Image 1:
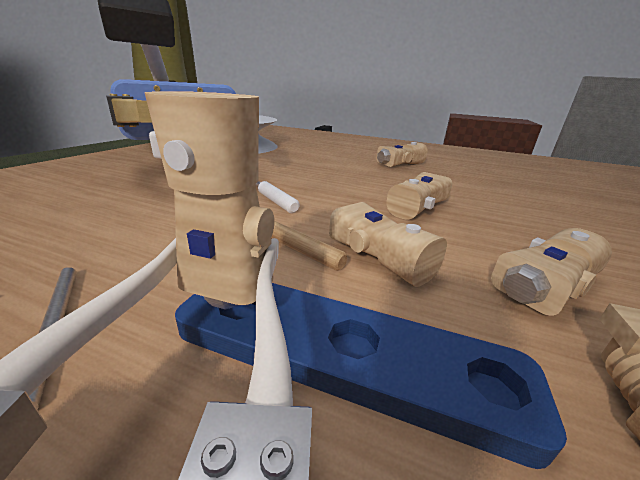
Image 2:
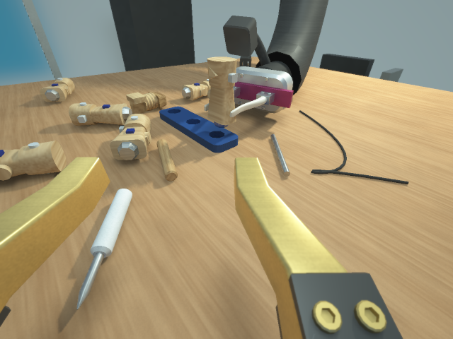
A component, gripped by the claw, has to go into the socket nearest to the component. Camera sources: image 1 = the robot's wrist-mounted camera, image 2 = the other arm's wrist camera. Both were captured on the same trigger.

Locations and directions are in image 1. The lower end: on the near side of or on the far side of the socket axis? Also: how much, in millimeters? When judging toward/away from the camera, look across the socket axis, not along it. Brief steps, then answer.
Image 1: lower end at (229, 296), socket at (241, 303)
Image 2: lower end at (221, 125), socket at (216, 134)
Let g be the gap along the axis, d the offset away from image 1's camera, and s the offset to the right in image 1
s ≈ -4.2 mm
In image 1 it looks 2.9 mm out along the axis: 0.77 g + 0.63 d + 0.01 s = 2.9
In image 2 it looks 9.6 mm out along the axis: 0.9 g - 0.43 d + 0.1 s = 9.6
Solving: g = 8.4 mm, d = -5.6 mm
So: near side, 5.6 mm
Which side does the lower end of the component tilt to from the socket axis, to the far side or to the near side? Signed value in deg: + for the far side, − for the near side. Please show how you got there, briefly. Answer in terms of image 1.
Lower end at (229, 296)
50 mm back along its center line: (212, 155)
If it were straight, that would be at (213, 156)
The difference has a component of 0.1 px to the far side
At about 0.8 px/mm, that's 0.1 / 0.8 = 0.1 mm
Its back end leans asin(0.1 / 50) = 0° that way
So: 0
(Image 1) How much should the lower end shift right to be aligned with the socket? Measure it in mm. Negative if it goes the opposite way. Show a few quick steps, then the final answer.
Lower end at (229, 296), socket at (241, 303)
Gap along the axis ≈ 8.5 mm
Pushed straight in, it lands at (231, 314)
Its miss has a component of 11.5 px left
Scale that way ≈ 2.73 px/mm
Offset = 11.5 / 2.73 = 4.2 mm
So: 4.2
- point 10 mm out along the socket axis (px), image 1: (239, 282)
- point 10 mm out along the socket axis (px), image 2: (216, 125)
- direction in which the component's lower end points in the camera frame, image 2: [-0.02, 0.81, 0.58]
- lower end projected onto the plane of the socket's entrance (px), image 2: (221, 132)
